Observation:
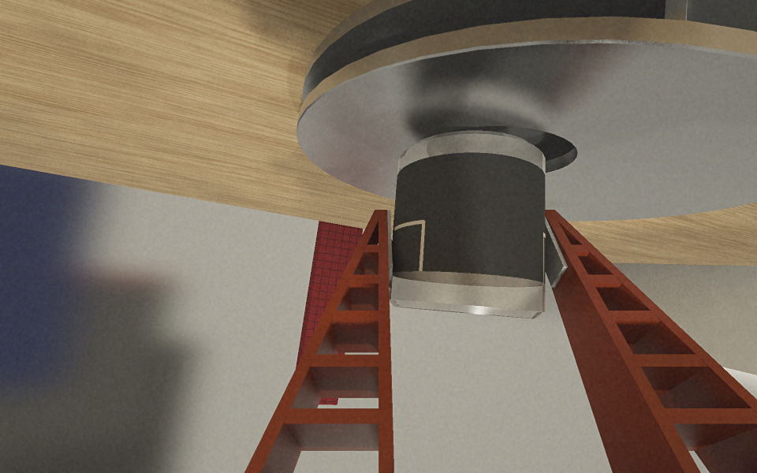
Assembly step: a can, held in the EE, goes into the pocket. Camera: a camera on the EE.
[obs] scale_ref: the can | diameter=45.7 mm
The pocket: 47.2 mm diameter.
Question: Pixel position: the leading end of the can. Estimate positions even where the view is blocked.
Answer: (468,160)
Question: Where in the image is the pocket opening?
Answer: (497,155)
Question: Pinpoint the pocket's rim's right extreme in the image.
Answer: (574,159)
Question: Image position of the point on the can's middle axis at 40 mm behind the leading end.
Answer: (463,283)
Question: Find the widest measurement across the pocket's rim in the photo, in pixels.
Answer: 151 px
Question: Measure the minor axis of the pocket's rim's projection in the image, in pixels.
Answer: 50 px
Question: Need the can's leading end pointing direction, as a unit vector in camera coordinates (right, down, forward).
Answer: [0.08, -0.98, 0.18]
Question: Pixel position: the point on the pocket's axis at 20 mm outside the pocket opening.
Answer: (490,214)
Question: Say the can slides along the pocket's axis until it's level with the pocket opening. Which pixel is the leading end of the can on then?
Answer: (469,149)
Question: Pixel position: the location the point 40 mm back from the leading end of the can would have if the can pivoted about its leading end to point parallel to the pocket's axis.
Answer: (453,282)
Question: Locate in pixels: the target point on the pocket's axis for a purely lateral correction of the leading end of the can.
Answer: (496,166)
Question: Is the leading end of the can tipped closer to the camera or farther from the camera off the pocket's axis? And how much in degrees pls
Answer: Farther, 4 degrees
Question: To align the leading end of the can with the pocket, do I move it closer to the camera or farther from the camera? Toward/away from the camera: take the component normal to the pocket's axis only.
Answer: Farther
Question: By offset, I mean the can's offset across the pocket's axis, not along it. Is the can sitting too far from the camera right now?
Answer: No
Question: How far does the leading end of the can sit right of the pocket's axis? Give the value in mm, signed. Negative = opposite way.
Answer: -9
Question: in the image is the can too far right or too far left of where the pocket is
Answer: too far left
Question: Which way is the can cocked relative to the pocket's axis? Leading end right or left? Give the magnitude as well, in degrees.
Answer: Left, 4 degrees
